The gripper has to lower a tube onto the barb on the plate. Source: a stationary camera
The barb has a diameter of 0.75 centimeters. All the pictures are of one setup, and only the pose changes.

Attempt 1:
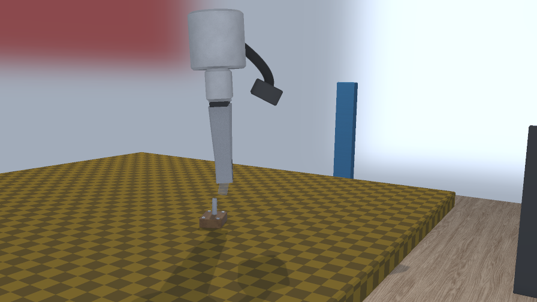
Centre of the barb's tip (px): [214, 198]
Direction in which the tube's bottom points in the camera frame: [-0.13, 0.93, -0.35]

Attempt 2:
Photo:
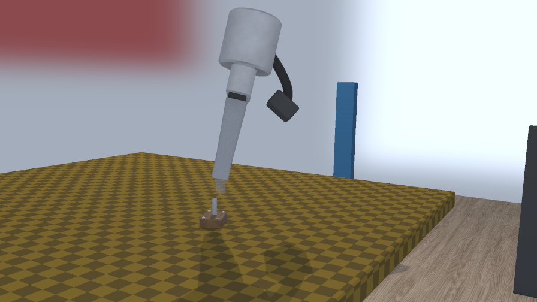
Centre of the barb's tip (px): [214, 198]
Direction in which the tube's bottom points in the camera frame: [0.07, 0.95, 0.30]

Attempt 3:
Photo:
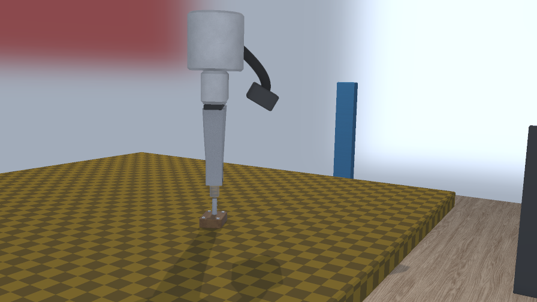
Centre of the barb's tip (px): [214, 198]
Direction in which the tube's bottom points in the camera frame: [-0.03, 0.99, 0.16]

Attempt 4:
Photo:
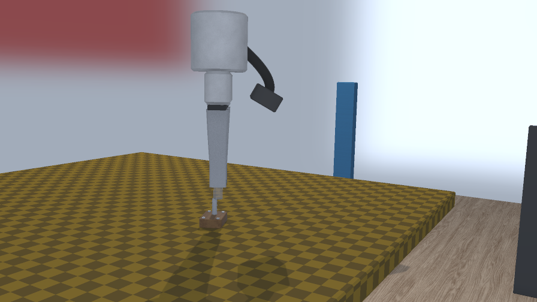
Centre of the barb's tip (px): [214, 198]
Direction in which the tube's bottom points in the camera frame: [-0.02, 0.99, 0.14]

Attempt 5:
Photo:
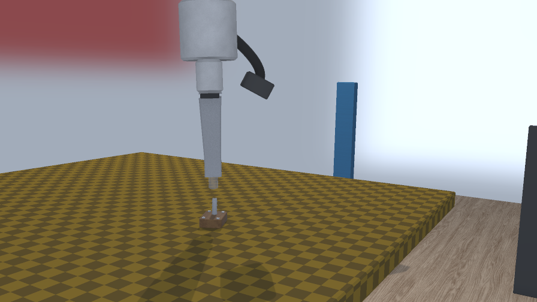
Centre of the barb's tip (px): [214, 198]
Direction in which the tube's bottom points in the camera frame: [-0.02, 0.95, 0.31]
